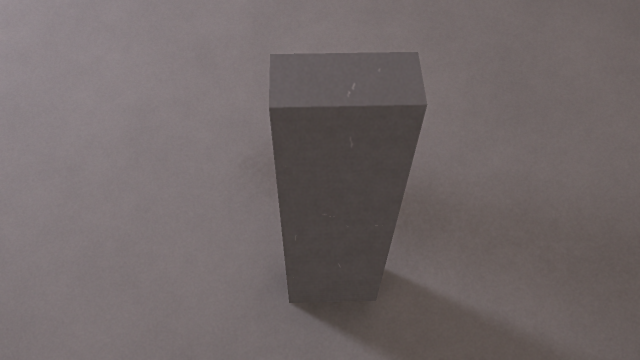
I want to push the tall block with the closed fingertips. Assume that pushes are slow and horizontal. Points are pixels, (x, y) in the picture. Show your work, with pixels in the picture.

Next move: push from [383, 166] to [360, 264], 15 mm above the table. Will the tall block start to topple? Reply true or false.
Center of mass: [336, 209]
The push is 15 mm up, and the edge of the base is 9 mm past the center of mass.
Tipping takes table friction over about 0.6, and most tables have less.
Answer: false
